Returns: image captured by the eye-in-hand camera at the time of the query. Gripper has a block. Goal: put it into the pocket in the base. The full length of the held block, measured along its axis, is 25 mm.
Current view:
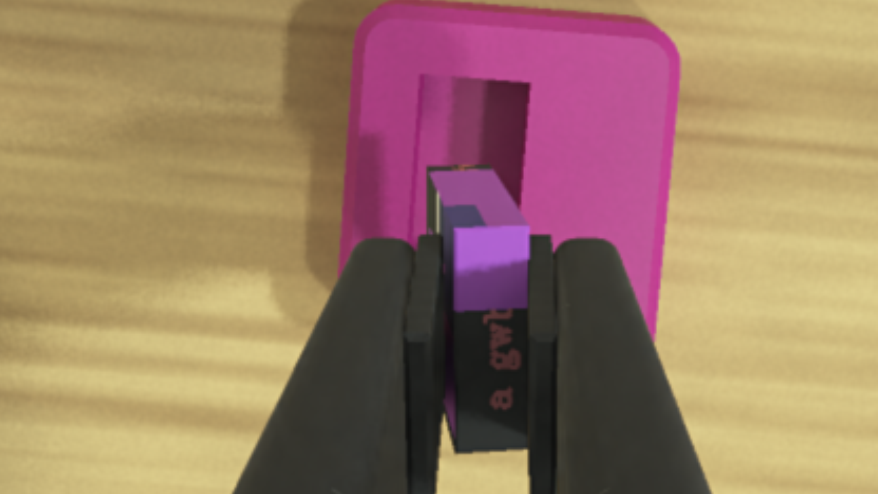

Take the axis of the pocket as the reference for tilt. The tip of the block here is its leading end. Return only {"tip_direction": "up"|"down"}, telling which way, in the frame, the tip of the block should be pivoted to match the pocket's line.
{"tip_direction": "down"}
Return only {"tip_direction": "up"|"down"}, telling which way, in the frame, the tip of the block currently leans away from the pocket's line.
{"tip_direction": "up"}
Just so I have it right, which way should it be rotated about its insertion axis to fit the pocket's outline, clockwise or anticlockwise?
Clockwise
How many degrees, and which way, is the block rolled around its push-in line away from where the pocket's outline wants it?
5° counterclockwise.
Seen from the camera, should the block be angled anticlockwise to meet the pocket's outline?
No
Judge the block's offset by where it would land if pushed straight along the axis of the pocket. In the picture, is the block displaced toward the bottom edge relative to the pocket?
Yes
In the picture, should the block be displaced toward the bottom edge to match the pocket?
No
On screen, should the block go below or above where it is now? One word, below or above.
above
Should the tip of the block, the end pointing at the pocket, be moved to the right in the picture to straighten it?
Yes
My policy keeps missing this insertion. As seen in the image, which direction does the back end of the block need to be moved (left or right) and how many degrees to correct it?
Left, 9 degrees
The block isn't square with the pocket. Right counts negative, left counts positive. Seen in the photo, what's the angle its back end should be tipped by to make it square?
9°
